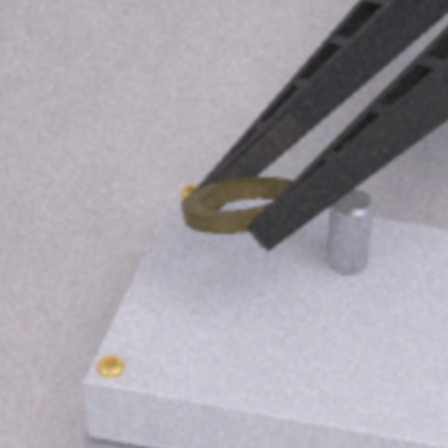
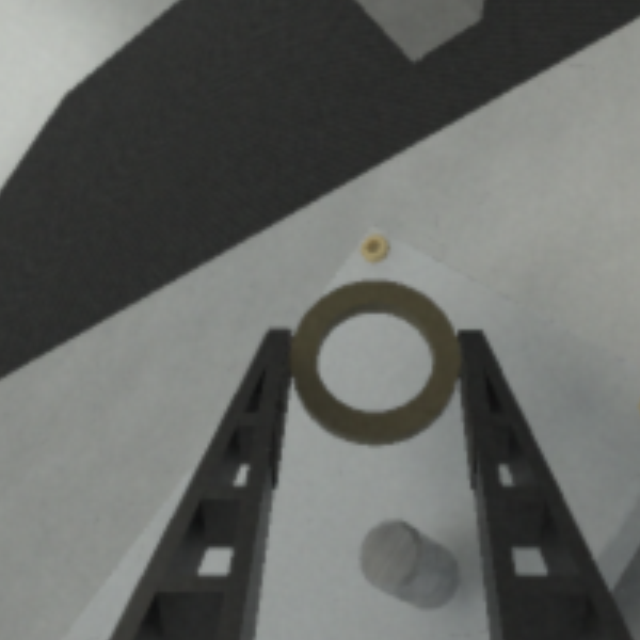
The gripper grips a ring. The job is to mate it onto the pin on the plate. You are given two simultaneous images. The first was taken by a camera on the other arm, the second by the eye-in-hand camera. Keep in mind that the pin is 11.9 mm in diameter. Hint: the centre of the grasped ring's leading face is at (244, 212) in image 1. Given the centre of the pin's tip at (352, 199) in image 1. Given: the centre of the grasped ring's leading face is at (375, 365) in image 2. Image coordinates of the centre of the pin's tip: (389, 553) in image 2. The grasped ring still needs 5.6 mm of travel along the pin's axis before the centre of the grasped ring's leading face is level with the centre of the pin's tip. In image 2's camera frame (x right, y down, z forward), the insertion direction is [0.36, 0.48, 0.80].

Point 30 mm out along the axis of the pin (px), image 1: (362, 101)
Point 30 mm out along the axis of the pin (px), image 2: (316, 511)
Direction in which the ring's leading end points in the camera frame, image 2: [0.00, 0.52, 0.86]
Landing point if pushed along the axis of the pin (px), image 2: (385, 375)
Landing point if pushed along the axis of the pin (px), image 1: (244, 230)

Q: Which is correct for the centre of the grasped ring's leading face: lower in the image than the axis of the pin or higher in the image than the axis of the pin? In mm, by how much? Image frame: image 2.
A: 32.3 mm higher

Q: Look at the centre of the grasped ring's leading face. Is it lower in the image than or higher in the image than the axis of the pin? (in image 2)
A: Higher

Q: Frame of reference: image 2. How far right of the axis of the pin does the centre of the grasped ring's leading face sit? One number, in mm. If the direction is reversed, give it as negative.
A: -0.6

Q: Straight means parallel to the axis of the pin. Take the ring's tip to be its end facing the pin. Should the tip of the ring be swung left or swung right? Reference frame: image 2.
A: It should be swung right.

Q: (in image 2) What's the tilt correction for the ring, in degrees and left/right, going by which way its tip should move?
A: 21° right
